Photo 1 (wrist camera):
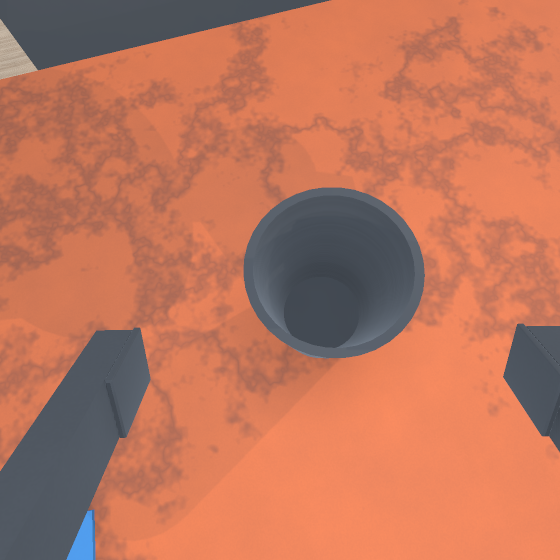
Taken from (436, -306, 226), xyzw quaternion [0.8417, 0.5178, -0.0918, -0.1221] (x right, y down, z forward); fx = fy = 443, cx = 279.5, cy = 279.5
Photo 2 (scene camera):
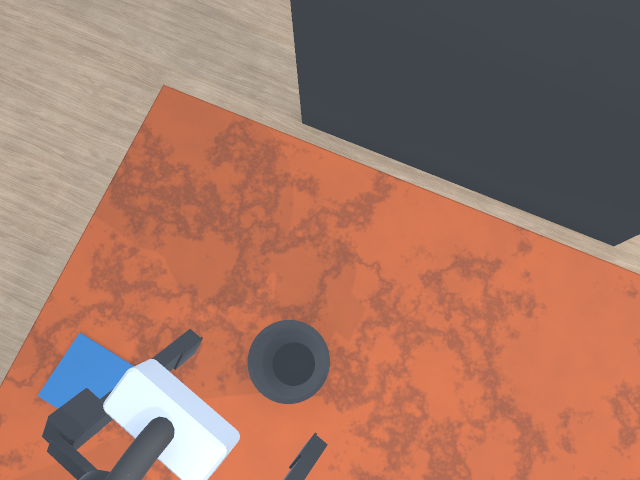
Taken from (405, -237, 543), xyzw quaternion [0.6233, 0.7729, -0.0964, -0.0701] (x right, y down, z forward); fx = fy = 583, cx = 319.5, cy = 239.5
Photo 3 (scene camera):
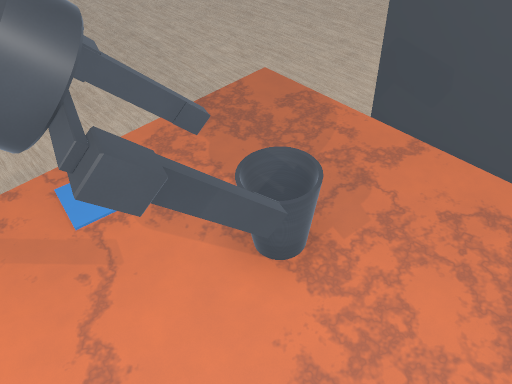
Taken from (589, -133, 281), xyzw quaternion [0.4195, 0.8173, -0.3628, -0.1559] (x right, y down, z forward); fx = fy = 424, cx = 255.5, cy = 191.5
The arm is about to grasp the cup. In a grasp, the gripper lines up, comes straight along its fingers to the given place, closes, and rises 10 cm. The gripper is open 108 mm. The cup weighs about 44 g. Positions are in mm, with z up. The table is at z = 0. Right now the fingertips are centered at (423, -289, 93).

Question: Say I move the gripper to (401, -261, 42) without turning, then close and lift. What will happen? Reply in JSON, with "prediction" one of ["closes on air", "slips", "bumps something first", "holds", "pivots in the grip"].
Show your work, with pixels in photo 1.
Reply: Open fingertips: (225, 294) and (477, 291)
Their height above the table: 42 mm
Way in: clear.
The fingers overlap it by 45 mm from their tips.
Width at the pads: 60 mm
Once gripped, the pads press on it about 10° from head-on.
Weight: about 44 g
Center of mass: (325, 296)
The pads can hold that.
Answer: {"prediction": "holds"}
